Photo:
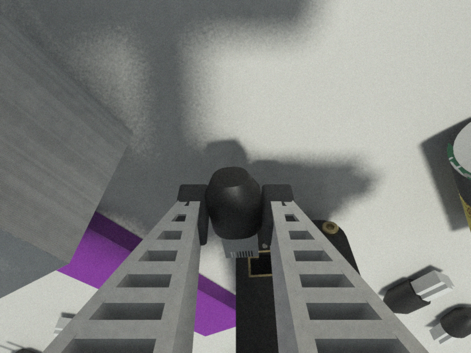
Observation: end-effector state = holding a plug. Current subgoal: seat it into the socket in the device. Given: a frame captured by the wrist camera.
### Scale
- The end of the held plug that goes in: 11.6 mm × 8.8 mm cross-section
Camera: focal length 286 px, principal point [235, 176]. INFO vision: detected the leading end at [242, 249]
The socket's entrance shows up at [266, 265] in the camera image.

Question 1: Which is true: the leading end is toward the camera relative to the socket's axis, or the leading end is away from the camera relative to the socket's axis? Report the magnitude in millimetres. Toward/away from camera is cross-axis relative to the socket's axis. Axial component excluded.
3.1 mm away

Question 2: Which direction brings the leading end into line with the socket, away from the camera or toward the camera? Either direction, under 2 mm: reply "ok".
toward
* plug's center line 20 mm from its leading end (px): [236, 213]
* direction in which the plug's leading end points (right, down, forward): [0.11, 0.74, 0.66]
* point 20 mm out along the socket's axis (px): [263, 231]
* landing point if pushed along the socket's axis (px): [244, 260]
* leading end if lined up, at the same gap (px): [265, 254]
